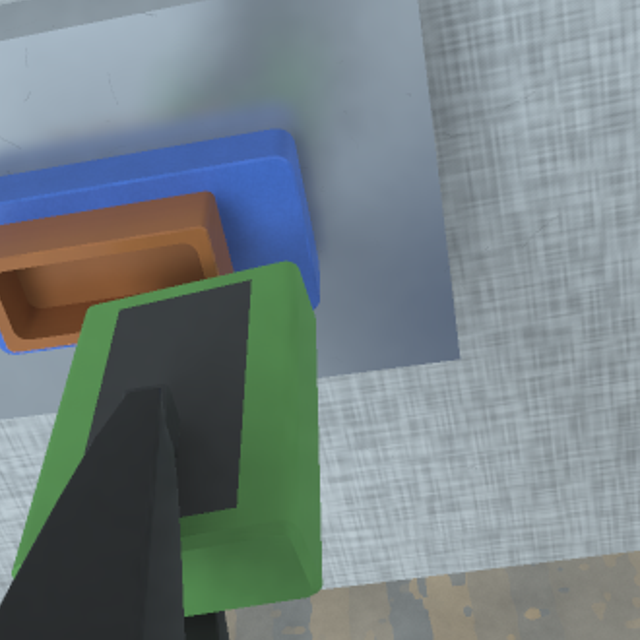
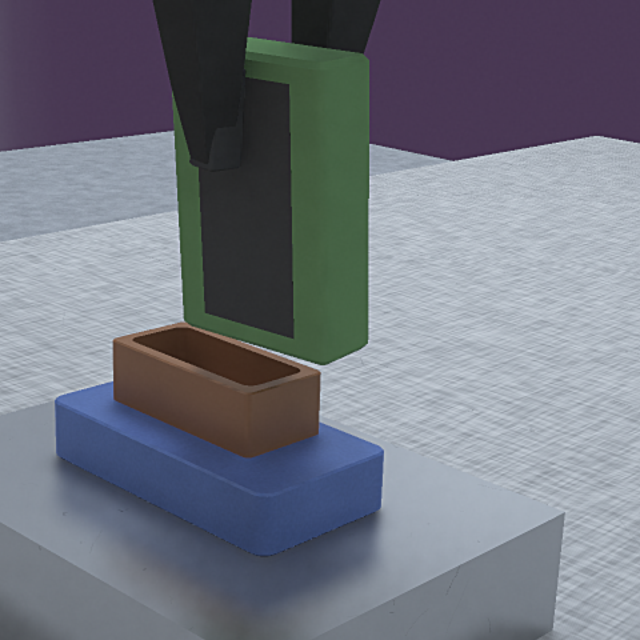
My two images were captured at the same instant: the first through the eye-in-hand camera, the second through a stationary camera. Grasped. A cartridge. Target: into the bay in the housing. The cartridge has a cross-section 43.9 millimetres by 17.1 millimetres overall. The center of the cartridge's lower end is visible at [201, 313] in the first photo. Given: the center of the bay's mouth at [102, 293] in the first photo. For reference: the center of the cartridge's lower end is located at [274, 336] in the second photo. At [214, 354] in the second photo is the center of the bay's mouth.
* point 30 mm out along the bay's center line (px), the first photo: [73, 381]
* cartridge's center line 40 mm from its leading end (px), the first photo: [181, 460]
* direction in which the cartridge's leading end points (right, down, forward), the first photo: [0.04, -0.59, 0.81]
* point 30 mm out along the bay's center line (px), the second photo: [215, 234]
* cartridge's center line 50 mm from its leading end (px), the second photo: [269, 118]
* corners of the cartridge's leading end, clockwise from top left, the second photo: [187, 324], [230, 308], [364, 347], [323, 366]
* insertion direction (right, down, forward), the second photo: [-0.06, 0.94, 0.34]
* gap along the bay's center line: 10.8 mm
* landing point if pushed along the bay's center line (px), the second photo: [273, 380]
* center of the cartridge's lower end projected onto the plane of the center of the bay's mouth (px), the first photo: [206, 283]
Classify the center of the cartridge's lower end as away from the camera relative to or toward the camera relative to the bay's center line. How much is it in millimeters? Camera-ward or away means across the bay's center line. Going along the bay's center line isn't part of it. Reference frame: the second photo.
toward, 17.4 mm
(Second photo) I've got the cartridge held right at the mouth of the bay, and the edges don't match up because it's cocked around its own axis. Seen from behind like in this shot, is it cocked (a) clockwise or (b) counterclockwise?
b
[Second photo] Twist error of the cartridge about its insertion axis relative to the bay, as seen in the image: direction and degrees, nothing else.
counterclockwise 5.2°
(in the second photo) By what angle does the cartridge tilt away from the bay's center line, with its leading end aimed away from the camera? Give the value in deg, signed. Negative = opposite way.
2.5
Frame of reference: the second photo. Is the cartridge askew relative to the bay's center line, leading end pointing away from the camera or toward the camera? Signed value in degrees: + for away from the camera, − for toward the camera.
2.5
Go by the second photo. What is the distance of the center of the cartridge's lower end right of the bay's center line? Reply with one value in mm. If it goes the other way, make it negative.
13.9
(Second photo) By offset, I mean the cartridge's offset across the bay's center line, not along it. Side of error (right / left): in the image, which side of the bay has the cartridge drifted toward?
Right
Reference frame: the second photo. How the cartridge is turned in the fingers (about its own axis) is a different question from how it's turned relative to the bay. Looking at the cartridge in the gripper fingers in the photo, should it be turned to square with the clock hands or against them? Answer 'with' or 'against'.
with
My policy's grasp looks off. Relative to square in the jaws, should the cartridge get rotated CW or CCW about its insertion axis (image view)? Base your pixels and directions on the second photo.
CW
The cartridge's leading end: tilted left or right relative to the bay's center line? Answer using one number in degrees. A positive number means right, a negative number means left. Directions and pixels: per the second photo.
2.6
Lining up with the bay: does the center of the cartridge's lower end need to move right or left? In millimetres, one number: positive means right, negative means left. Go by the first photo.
-20.5
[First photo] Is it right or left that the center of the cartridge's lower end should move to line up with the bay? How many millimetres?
left, 20.5 mm
